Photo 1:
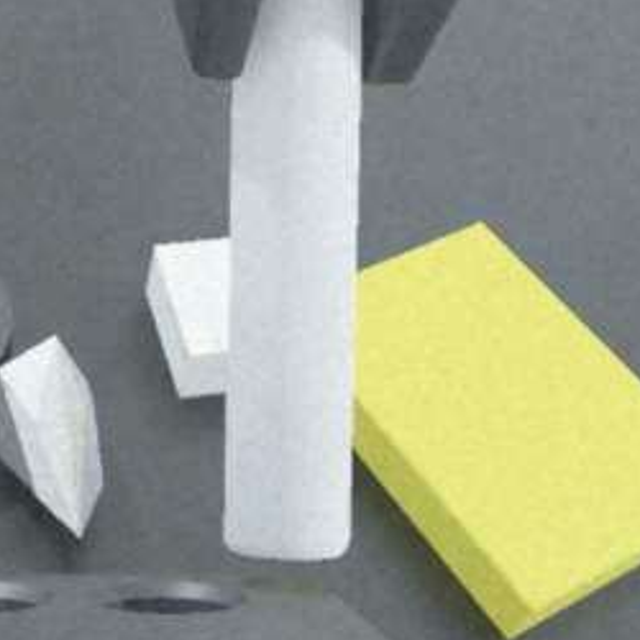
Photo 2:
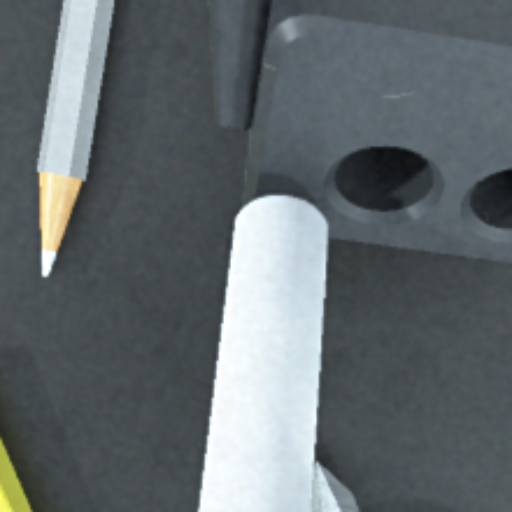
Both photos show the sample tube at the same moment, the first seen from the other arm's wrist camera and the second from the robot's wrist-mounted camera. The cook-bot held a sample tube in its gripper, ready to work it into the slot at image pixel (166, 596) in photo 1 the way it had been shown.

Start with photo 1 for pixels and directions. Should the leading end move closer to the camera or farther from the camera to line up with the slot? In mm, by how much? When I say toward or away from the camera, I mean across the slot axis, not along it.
closer, 7.4 mm

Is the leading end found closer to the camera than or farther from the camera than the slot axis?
farther

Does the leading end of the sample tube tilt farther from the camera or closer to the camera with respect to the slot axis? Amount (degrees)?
0°

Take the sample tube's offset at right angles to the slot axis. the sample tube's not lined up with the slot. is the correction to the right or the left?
to the left

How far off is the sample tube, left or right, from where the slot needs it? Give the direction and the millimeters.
11.7 mm right
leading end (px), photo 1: [285, 550]
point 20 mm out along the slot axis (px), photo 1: [167, 390]
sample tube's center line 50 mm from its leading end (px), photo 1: [296, 51]
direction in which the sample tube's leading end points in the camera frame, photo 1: [-0.01, 1.00, 0.05]
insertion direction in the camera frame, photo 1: [0.00, 1.00, 0.06]
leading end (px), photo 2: [282, 222]
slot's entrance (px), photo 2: [383, 187]
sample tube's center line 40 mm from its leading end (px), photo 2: [256, 498]
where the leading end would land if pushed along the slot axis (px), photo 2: [284, 201]
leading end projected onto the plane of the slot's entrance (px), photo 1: [285, 585]
